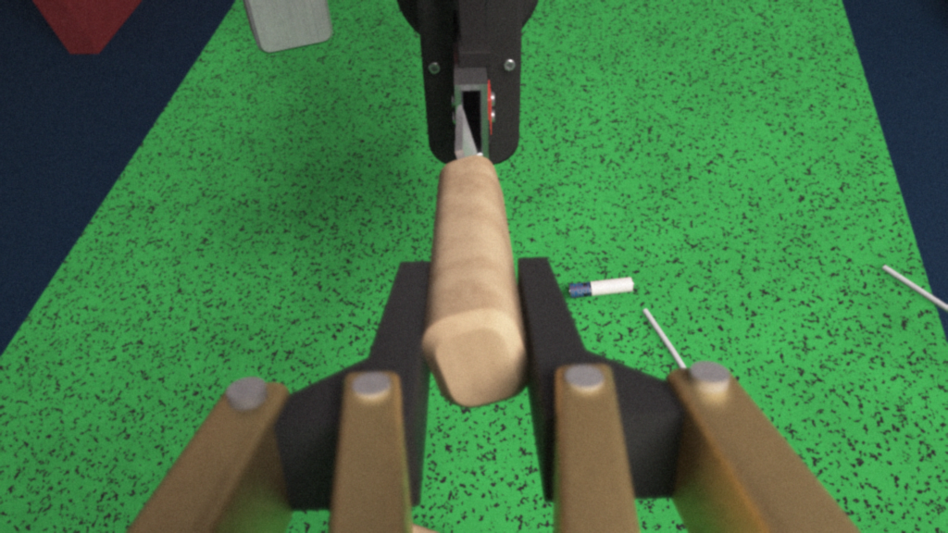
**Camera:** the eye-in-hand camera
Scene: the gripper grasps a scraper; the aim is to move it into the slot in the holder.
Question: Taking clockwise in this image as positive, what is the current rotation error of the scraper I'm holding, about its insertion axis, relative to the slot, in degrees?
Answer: -16°
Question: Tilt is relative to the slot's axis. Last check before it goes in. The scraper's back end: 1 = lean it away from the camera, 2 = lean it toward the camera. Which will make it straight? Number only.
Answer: 1
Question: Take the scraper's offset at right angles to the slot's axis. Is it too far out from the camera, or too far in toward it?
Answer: Too far in toward the camera, 1.6 mm.
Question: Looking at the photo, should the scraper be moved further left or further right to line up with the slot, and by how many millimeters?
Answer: Further right, 1.1 mm
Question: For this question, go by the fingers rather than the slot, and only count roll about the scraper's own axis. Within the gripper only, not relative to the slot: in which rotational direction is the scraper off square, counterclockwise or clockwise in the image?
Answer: Counterclockwise
